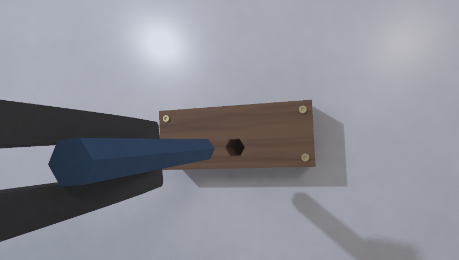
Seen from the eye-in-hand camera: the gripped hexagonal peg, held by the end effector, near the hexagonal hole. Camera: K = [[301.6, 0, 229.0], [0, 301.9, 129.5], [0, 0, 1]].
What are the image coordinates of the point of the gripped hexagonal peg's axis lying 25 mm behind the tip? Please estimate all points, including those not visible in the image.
[184, 151]

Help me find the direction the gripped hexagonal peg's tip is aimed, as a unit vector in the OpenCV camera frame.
[0.24, 0.03, 0.97]

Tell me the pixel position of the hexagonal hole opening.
[235, 147]

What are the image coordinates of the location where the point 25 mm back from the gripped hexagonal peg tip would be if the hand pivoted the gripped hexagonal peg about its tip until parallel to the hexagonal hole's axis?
[184, 151]

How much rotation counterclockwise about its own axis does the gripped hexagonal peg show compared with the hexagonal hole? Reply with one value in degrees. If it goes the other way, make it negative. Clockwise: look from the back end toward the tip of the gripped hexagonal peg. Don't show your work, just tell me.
+3

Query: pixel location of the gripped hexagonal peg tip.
[203, 149]

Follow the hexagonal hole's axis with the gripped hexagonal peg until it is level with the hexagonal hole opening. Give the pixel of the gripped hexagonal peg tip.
[224, 147]
